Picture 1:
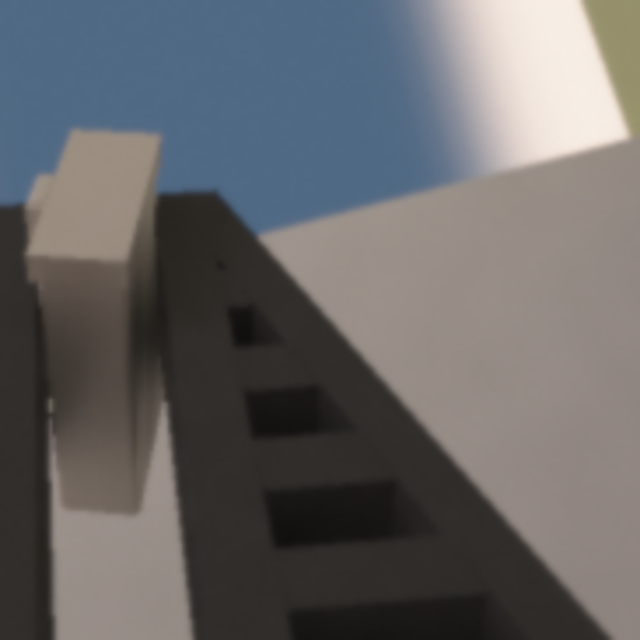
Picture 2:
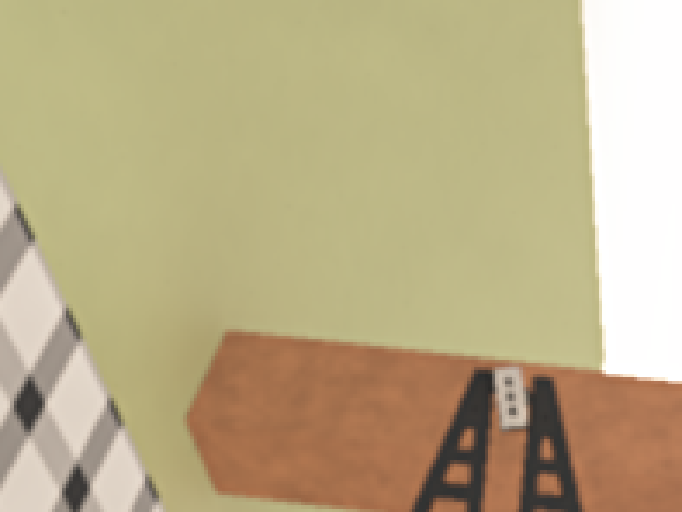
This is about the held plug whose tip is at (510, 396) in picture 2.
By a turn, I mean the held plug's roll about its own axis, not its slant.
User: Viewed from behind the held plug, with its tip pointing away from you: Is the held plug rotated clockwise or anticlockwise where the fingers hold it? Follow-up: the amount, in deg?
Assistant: clockwise, 13°

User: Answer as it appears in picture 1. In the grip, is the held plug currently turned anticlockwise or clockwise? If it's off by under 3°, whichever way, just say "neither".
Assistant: clockwise

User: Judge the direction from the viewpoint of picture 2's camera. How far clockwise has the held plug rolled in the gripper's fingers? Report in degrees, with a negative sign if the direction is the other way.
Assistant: -13
